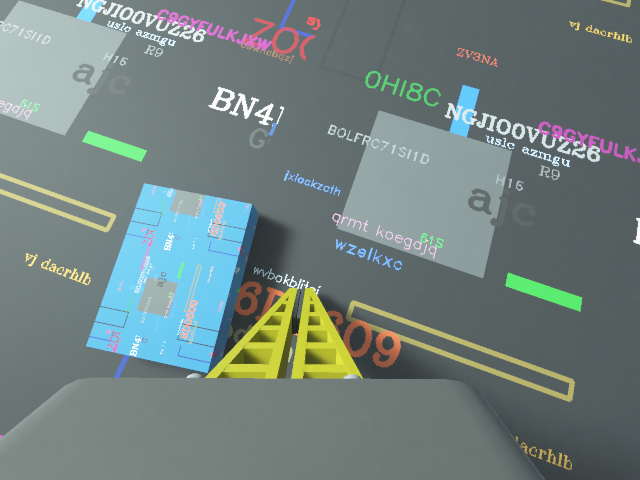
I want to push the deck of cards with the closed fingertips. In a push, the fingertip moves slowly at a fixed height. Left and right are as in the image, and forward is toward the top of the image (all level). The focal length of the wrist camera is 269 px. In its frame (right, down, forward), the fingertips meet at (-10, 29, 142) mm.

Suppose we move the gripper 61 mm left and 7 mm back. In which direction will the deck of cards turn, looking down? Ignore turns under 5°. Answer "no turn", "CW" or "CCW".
CW
